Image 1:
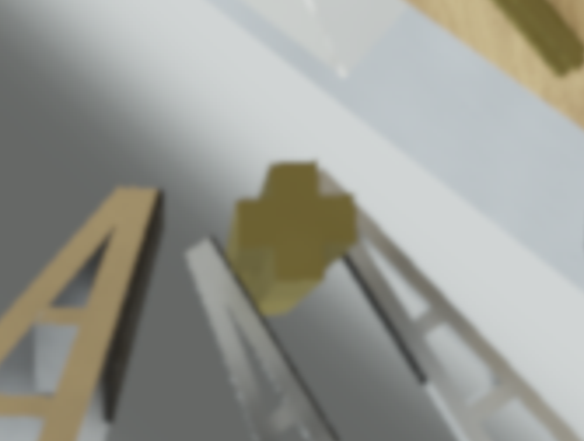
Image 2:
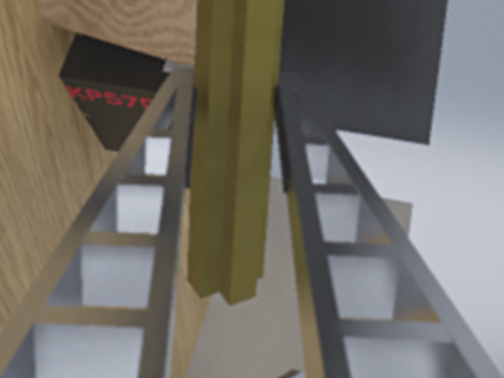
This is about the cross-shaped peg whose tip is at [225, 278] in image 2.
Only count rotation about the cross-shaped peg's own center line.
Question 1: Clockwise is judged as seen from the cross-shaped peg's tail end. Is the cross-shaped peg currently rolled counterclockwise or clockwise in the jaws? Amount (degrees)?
29.1° counterclockwise
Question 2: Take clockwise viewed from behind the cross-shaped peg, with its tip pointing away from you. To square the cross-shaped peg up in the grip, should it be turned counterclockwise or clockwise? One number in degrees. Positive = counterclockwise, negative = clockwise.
-29.1
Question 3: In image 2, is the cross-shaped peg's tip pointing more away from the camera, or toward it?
away
